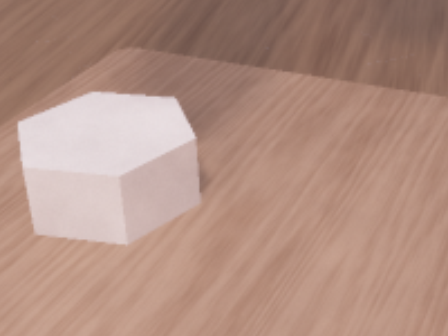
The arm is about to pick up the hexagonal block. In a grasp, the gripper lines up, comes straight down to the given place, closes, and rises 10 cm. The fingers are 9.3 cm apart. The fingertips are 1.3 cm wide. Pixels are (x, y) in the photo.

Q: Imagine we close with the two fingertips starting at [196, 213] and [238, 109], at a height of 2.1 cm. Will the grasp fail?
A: Yes
